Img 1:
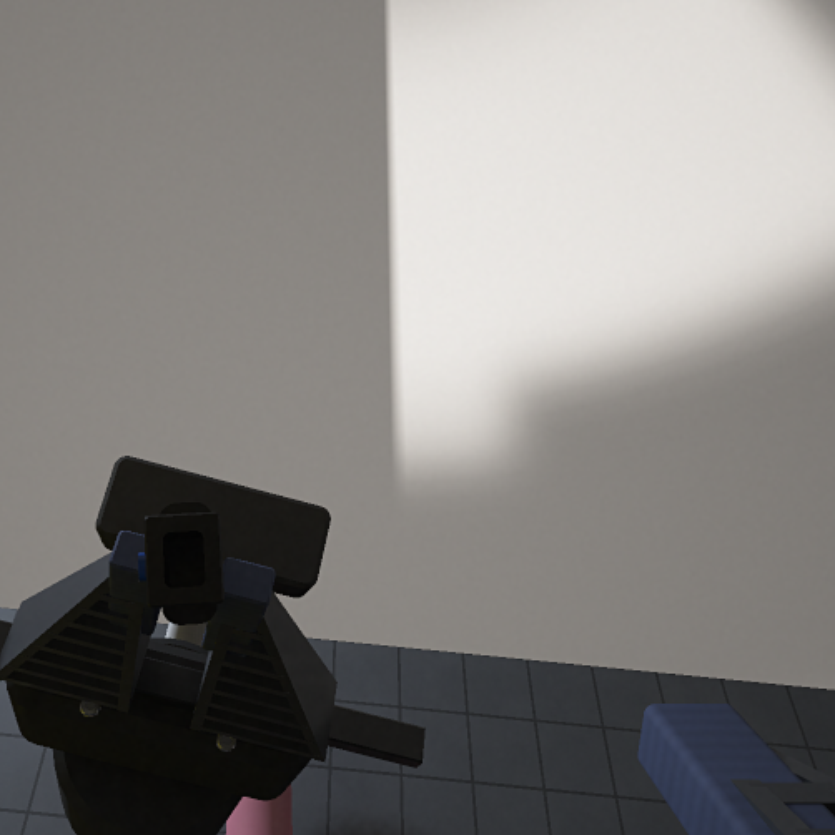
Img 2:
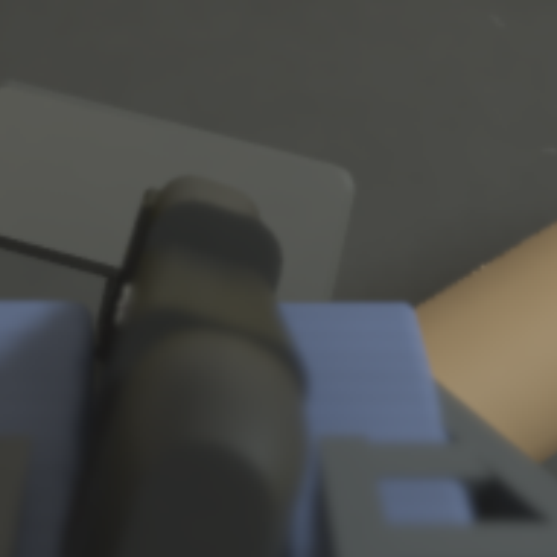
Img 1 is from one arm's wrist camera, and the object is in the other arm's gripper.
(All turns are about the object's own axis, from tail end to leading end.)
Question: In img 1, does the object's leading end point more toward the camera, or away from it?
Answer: Toward
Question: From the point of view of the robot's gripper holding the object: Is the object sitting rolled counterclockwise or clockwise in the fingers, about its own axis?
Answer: Clockwise
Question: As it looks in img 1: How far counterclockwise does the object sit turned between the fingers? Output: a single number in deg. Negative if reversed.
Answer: 18
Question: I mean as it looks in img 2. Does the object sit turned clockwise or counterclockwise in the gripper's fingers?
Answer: Clockwise
